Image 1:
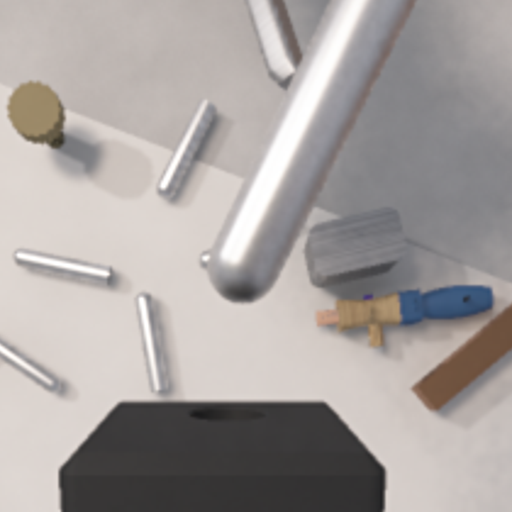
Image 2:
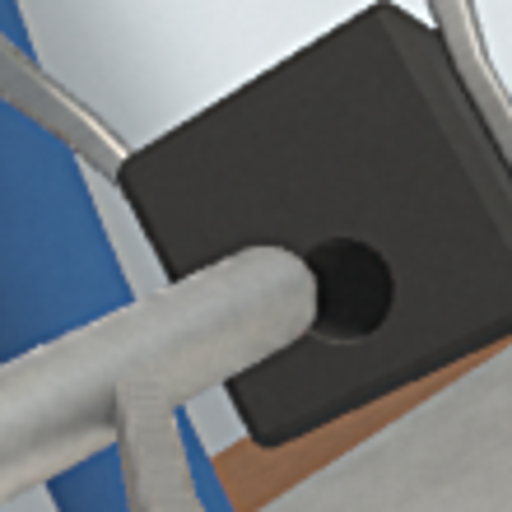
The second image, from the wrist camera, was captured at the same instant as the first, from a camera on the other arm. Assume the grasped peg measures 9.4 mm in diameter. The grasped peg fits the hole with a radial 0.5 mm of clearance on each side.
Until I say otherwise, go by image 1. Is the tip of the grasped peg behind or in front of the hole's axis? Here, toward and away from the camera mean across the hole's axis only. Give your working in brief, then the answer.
Image 1: tip at (227, 299), hole at (227, 413)
Image 2: tip at (294, 282), hole at (341, 291)
Let g be the gap along the axis, d the offset away from image 1's camera, and s the offset to the right in image 1
s ≈ -0.1 mm
In image 1 it looks 14.7 mm out along the axis: 0.98 g + 0.18 d = 14.7
In image 2 it looks -2.0 mm across the axis (down is positive): 0.98 d + 0.19 s = -2.0
Solving: g = 15.4 mm, d = -2.0 mm
=> in front
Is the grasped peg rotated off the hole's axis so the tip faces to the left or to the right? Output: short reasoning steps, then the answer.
Tip at (227, 299)
30 mm back along its center line: (337, 74)
If it were straight, that would be at (227, 40)
The difference has a component of 111.4 px to the right
At about 8.31 px/mm, that's 111.4 / 8.31 = 13.4 mm
Its back end leans asin(13.4 / 30) = 27° that way, so its tip points to the left
=> left
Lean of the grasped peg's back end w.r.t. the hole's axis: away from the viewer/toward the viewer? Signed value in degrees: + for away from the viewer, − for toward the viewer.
+3
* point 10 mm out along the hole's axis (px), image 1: (228, 339)
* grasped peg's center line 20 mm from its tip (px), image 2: (151, 356)
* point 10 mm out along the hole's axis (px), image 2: (317, 298)
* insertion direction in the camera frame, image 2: [0.44, -0.09, 0.89]
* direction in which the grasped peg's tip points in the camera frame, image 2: [0.72, -0.33, 0.61]
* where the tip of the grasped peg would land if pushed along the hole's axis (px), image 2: (333, 273)
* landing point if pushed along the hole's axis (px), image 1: (226, 415)
